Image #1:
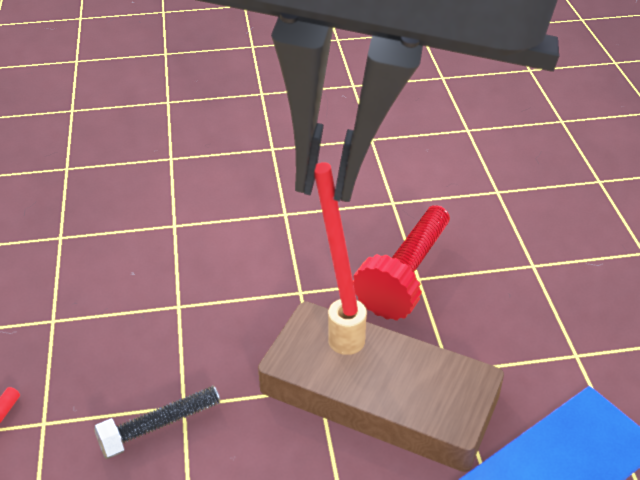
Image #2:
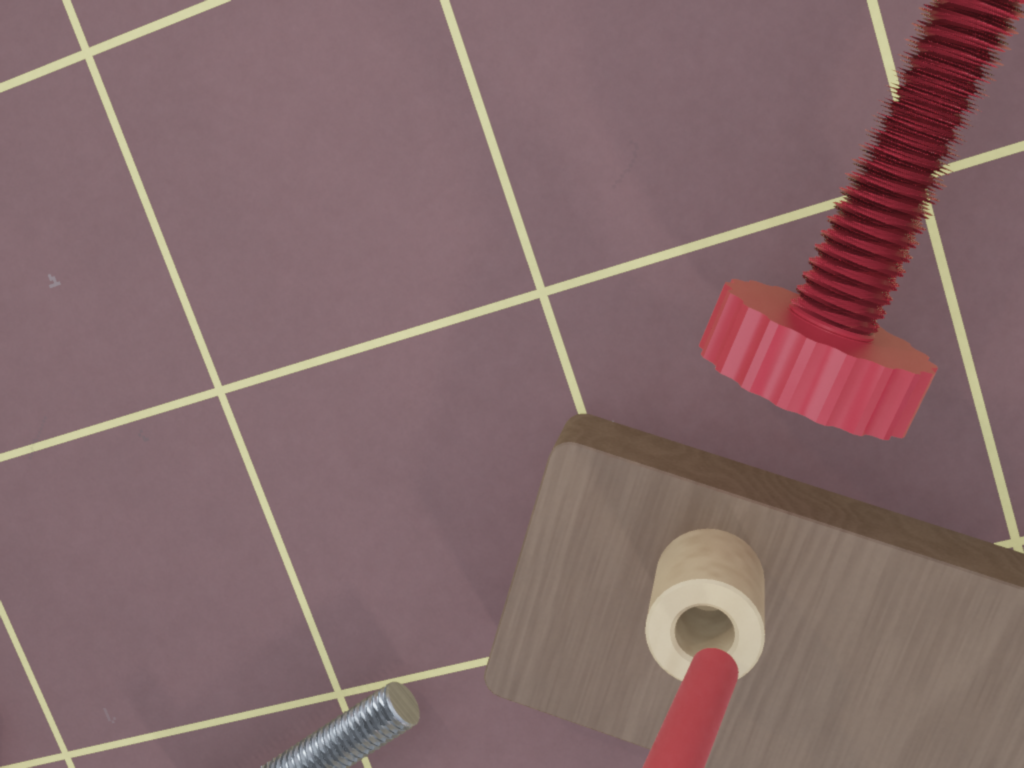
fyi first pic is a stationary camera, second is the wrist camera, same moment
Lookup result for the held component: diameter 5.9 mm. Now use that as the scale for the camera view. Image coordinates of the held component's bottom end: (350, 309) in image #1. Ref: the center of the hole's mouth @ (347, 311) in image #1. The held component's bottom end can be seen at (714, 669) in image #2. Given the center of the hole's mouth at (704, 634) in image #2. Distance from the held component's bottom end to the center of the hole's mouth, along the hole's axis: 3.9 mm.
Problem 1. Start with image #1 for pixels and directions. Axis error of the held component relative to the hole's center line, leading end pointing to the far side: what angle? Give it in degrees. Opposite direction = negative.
-1
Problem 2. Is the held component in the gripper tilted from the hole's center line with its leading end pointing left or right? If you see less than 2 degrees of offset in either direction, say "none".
Right
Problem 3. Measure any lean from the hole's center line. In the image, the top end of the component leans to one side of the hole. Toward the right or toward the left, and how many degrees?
Toward the left, 9°
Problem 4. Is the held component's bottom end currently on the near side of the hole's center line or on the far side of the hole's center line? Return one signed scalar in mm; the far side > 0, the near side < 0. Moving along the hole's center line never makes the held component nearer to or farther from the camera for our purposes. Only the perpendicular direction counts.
-2.8
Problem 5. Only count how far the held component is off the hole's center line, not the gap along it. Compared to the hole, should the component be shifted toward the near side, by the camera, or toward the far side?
Toward the far side, 2.8 mm.
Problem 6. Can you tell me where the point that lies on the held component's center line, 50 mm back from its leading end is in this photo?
(330, 210)
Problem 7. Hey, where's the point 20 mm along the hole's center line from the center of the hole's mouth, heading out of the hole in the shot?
(348, 275)
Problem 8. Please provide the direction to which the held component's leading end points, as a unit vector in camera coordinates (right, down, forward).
[0.16, 0.74, 0.65]
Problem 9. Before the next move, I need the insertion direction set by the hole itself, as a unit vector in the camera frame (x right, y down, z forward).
[0.00, 0.74, 0.68]
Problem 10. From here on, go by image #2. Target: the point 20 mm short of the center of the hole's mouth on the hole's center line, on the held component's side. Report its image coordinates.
(696, 717)
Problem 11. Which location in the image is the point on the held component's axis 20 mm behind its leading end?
(678, 756)
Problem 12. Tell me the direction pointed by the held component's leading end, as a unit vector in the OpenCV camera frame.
[0.34, -0.26, 0.90]
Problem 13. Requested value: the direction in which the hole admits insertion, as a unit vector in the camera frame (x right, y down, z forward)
[0.19, -0.26, 0.95]
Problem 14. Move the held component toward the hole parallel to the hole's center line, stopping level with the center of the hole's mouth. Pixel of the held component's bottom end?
(715, 654)
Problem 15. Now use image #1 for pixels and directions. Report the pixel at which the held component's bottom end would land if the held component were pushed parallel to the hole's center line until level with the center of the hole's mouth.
(350, 316)
